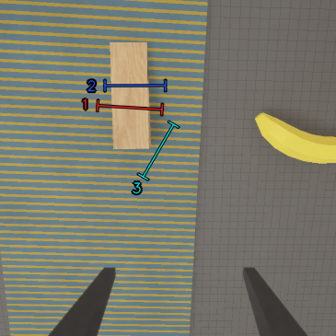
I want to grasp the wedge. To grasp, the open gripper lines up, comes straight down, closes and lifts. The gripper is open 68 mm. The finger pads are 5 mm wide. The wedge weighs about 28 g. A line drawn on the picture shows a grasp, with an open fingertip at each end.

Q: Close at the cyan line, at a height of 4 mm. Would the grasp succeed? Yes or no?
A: No
